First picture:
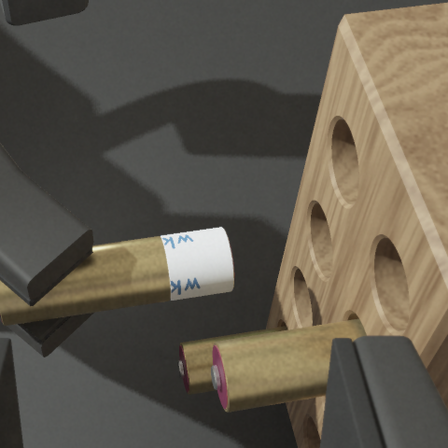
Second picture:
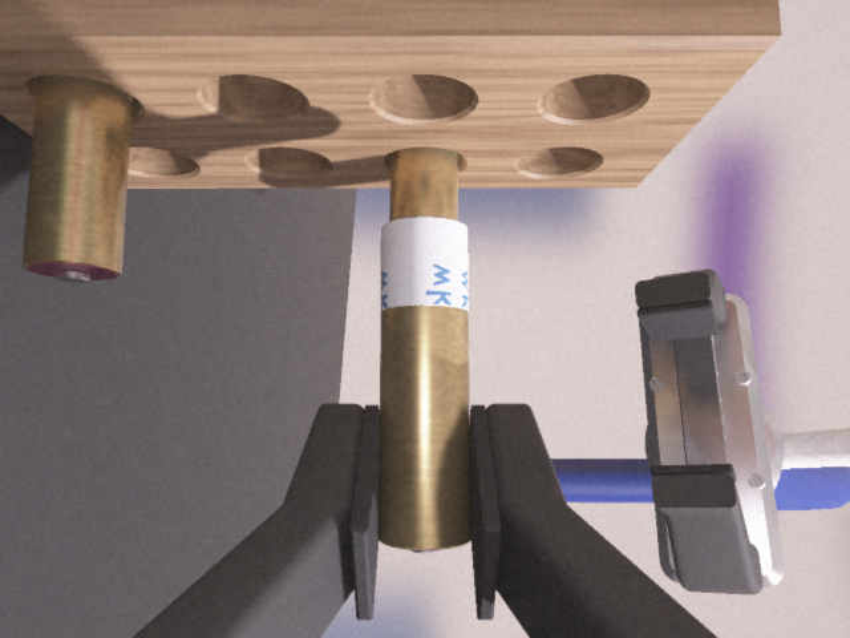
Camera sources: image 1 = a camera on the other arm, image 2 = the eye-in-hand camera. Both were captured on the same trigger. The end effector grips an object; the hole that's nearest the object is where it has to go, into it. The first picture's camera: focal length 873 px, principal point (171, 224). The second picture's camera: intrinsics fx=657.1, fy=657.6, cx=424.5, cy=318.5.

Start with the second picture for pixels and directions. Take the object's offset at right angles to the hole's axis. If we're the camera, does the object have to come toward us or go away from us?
toward us
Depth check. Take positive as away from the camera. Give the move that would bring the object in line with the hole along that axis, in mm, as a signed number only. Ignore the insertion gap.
-1
